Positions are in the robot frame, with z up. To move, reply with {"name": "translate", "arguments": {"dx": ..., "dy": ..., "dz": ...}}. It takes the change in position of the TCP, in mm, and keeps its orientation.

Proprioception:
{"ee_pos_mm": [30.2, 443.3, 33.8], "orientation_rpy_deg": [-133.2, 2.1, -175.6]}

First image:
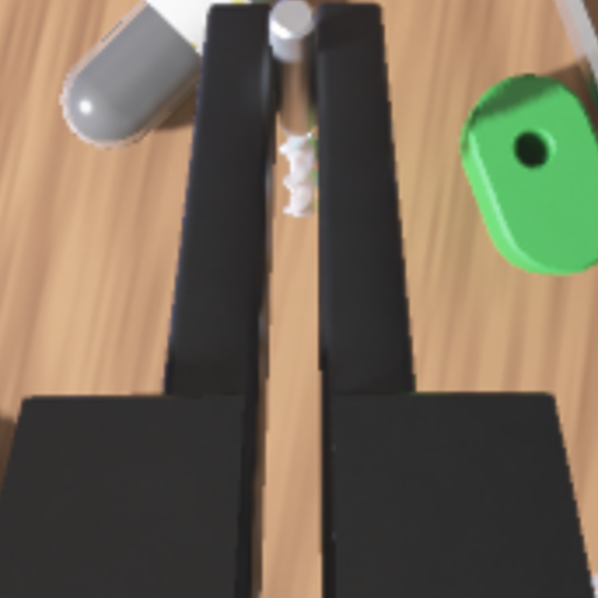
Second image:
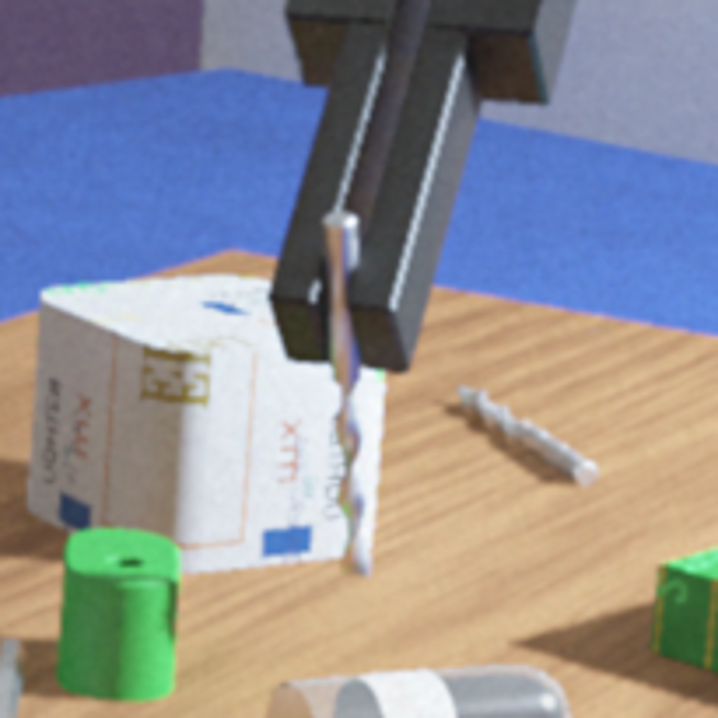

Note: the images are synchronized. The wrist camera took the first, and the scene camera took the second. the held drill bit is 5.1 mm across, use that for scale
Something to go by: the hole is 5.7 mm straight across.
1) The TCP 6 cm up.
{"name": "translate", "arguments": {"dx": 0.0, "dy": 0.0, "dz": 60.0}}
